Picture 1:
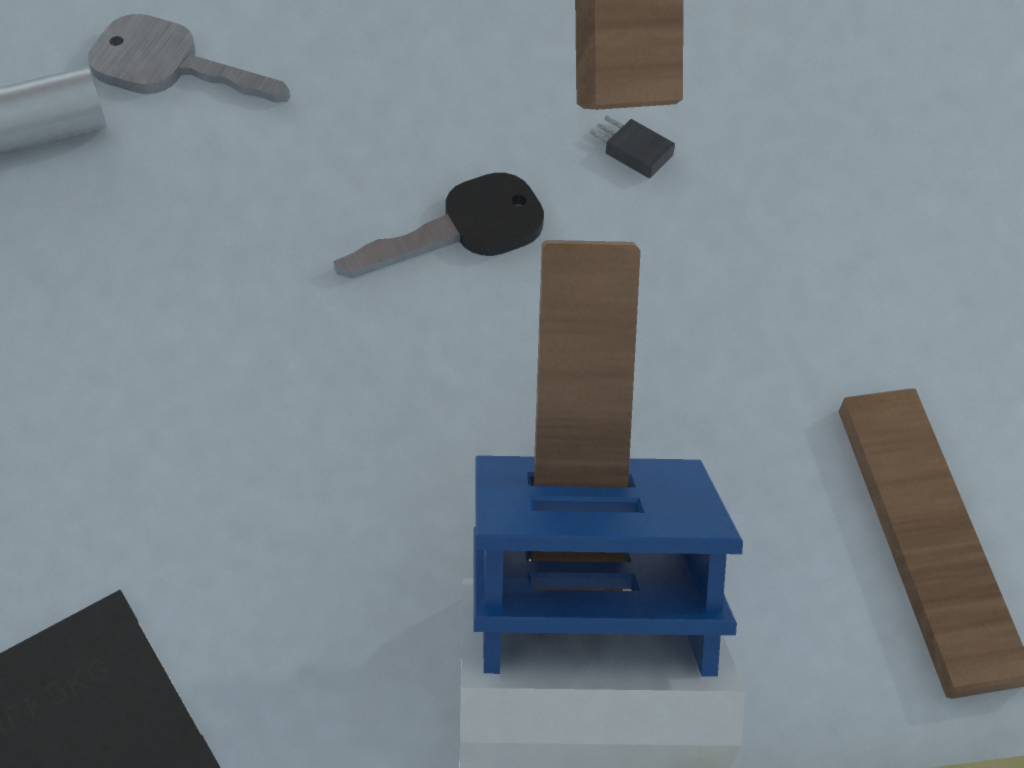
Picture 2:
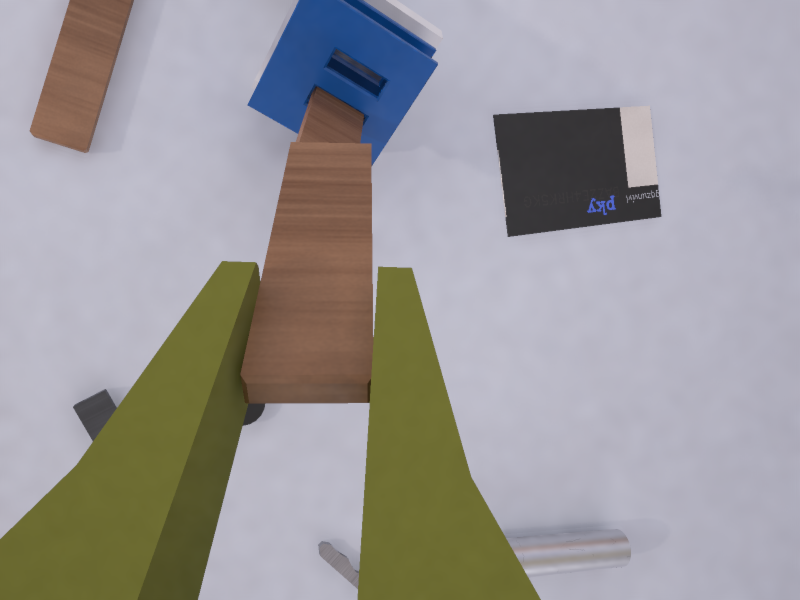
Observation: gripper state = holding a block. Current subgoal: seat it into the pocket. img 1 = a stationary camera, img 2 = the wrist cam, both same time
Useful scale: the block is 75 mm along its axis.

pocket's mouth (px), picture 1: (586, 504)
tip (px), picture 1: (630, 106)
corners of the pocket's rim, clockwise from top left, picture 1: (533, 496), (636, 498), (640, 511), (535, 509)
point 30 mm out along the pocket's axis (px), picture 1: (593, 346)
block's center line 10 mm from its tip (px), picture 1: (630, 45)
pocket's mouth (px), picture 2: (357, 74)
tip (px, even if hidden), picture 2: (331, 152)
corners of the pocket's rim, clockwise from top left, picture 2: (336, 49), (387, 81), (377, 99), (325, 67)
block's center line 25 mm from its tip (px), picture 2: (326, 208)
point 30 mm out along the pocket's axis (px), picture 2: (350, 108)
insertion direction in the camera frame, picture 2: [0.01, -0.60, 0.80]
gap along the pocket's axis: 73 mm
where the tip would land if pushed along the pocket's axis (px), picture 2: (352, 56)
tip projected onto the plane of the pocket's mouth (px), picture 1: (610, 512)
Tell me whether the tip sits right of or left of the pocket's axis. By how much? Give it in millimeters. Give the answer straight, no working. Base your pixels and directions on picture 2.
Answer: 3 mm left
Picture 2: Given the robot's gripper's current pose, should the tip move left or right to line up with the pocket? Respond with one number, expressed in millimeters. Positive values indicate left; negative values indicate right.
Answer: -3
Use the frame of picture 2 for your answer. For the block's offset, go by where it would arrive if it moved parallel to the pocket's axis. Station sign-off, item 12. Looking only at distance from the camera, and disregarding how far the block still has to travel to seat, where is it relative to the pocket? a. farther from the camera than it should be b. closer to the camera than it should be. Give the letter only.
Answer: b
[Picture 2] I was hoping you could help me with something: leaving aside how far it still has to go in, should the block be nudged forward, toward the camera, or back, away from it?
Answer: back
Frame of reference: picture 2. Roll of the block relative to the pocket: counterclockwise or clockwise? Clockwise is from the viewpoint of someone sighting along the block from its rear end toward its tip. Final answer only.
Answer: counterclockwise
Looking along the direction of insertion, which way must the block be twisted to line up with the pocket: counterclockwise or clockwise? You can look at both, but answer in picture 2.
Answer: clockwise
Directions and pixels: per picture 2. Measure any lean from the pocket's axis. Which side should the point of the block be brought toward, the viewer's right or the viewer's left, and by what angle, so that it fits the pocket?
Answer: The viewer's right, 3°
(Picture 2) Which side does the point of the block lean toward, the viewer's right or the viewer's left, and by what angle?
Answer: The viewer's left, 3°
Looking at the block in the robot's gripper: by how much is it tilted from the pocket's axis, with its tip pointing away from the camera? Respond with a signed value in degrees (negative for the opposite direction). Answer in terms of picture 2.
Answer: -1
